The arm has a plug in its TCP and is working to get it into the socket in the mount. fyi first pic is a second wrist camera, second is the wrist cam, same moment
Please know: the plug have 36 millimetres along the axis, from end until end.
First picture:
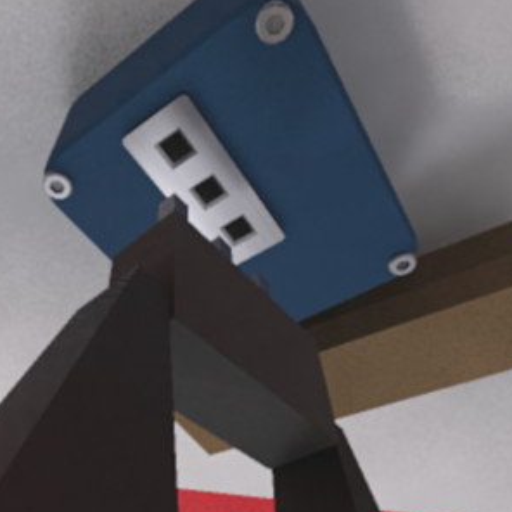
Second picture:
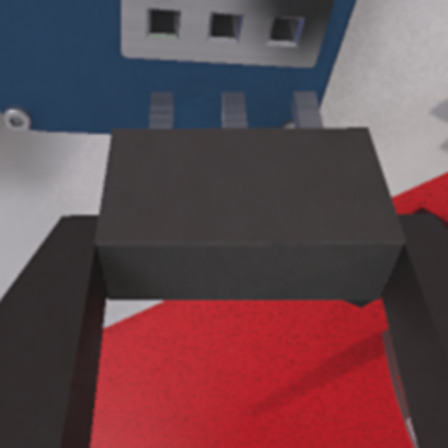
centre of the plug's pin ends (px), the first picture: [217, 246]
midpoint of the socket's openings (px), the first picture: [209, 192]
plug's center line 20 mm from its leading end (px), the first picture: [223, 325]
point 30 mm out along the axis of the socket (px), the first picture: [212, 282]
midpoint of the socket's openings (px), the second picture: [224, 28]
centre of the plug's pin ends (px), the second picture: [232, 100]
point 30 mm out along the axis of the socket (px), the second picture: [239, 131]
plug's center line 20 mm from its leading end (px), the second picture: [239, 185]
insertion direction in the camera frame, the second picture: [-0.03, -0.74, 0.68]
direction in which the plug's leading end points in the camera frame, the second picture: [0.01, -0.73, 0.68]
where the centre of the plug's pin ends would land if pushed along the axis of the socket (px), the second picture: [223, 34]
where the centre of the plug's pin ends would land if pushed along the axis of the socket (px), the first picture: [214, 189]
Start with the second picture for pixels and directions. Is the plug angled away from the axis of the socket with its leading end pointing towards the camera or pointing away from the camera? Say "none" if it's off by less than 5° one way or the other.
none
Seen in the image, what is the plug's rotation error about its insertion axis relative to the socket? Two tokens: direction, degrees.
anticlockwise 6
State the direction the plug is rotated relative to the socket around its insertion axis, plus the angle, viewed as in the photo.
counterclockwise, 6°
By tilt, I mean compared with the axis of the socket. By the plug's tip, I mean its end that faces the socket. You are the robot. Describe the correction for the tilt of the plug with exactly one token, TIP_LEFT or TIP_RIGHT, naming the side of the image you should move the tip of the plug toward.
TIP_LEFT
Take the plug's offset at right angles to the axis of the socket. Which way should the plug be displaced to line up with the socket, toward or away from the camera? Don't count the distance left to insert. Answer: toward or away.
toward
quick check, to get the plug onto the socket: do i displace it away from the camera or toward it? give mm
toward the camera, 1 mm
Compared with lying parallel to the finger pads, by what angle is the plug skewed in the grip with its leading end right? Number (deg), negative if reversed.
0
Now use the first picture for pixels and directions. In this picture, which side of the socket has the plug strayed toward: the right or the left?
It has strayed toward the right.
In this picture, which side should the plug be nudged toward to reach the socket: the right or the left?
It should be nudged toward the left.
